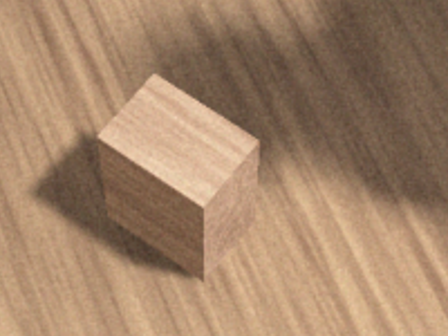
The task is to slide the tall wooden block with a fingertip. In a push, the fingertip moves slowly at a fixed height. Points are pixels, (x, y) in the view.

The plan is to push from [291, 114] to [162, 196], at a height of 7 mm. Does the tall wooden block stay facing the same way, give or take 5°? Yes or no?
No
